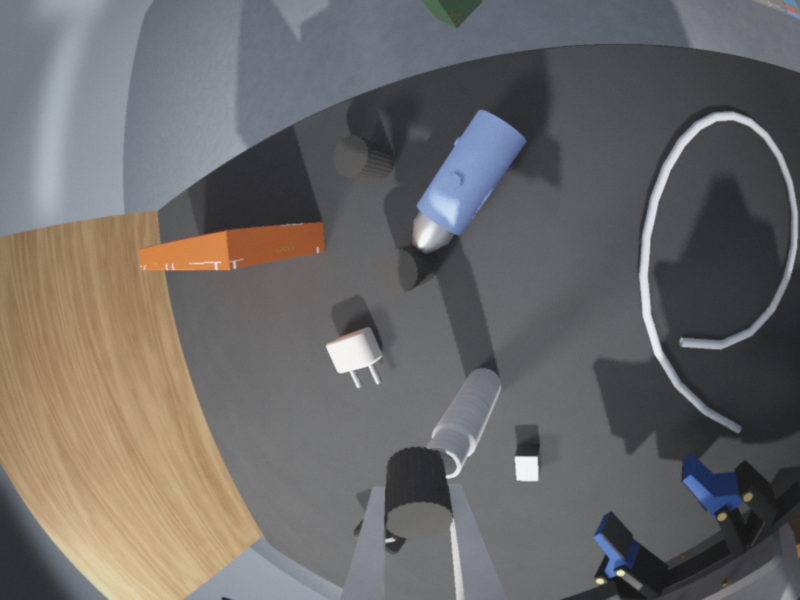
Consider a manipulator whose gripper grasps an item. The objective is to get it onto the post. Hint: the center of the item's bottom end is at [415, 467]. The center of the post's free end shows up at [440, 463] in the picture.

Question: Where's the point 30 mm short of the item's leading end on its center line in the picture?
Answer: [418, 521]
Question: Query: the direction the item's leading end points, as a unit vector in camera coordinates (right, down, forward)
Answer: [0.00, -0.24, 0.97]
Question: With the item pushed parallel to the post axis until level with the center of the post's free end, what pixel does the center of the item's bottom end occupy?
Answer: [422, 457]
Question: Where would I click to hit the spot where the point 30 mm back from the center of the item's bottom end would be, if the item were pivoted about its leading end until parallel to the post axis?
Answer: [379, 515]
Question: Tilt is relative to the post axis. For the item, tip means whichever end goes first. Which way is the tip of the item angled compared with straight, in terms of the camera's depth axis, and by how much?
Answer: Away from the camera, 11.0°
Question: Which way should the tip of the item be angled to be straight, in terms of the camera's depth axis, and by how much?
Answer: Toward the camera, 11.0°
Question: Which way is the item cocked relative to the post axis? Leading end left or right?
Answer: Left
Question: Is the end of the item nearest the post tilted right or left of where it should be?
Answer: left
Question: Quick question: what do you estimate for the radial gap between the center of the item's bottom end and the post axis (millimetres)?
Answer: 8.7 mm
